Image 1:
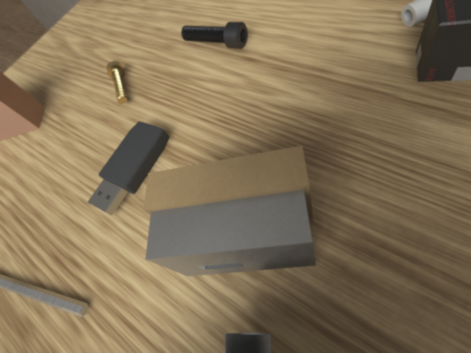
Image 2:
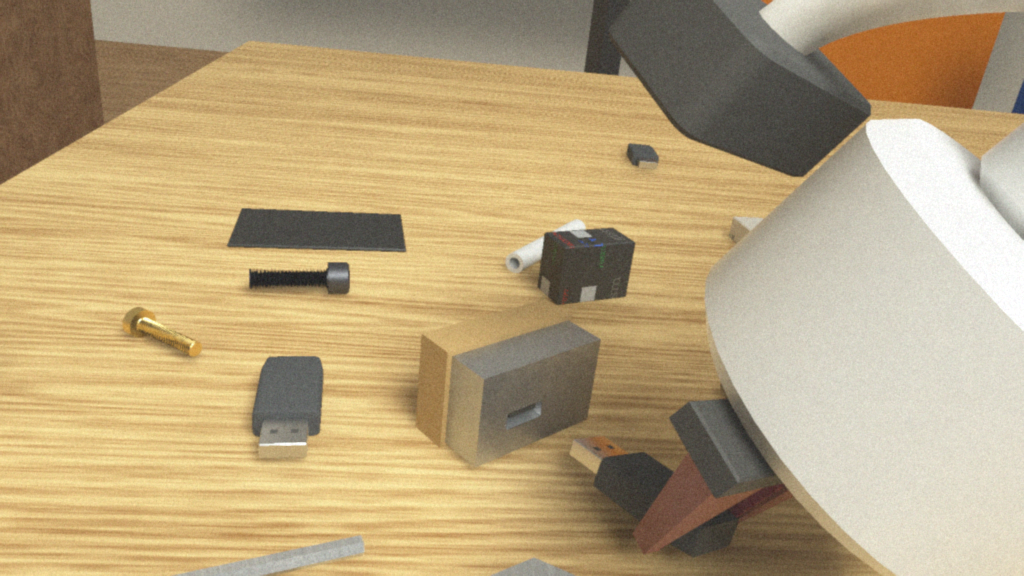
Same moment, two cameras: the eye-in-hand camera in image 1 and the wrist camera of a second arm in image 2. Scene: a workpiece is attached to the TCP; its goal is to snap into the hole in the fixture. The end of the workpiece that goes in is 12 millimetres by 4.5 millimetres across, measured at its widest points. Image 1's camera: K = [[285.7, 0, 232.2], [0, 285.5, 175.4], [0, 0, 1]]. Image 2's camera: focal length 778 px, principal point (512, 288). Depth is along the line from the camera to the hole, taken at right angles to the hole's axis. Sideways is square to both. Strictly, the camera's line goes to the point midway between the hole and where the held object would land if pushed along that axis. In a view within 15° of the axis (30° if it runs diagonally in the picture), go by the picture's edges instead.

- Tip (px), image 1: (247, 333)
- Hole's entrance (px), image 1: (222, 266)
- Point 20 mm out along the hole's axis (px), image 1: (222, 343)
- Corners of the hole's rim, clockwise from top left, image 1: (199, 266), (240, 262), (244, 266), (205, 269)
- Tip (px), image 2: (586, 444)
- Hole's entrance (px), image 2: (524, 415)
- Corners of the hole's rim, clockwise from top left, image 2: (507, 414), (542, 400), (540, 416), (505, 430)
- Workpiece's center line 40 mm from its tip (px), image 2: (706, 531)
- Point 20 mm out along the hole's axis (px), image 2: (575, 452)
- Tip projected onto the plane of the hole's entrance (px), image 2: (541, 412)
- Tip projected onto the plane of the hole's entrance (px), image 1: (244, 265)
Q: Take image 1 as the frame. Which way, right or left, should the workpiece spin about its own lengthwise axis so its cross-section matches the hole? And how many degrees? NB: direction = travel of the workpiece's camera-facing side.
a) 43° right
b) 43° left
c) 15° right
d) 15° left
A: d
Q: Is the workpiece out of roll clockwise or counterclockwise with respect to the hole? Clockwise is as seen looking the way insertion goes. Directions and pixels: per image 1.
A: Clockwise
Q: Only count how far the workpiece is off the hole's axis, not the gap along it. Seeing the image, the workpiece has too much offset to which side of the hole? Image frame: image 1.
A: The right
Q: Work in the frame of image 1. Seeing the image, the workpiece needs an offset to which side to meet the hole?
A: The left
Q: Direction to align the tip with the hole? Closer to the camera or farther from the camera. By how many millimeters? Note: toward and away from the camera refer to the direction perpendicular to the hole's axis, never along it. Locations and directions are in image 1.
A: Farther, 0.4 mm
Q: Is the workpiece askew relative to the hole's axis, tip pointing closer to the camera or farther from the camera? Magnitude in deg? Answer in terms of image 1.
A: Farther, 1°
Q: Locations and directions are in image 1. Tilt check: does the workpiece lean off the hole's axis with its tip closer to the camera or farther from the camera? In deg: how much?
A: Farther, 1°
